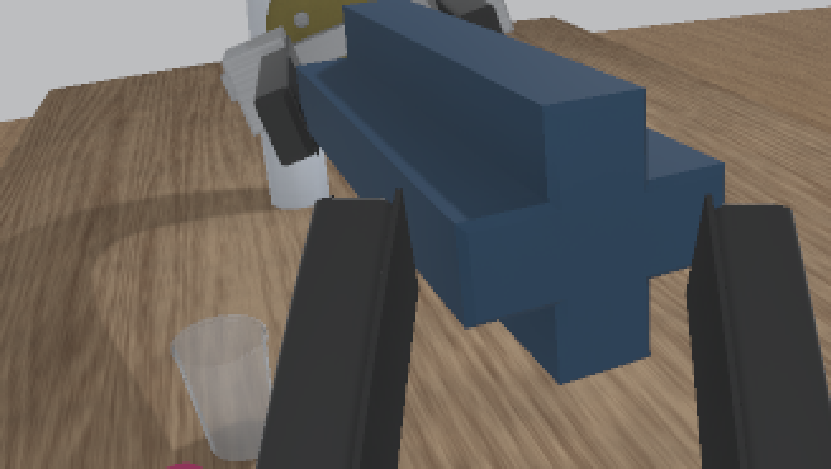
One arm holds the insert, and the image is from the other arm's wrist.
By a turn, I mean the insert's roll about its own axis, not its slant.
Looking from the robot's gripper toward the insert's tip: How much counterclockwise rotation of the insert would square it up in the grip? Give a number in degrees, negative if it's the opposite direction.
-16

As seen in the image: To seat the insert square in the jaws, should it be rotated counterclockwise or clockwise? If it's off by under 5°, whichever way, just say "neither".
counterclockwise
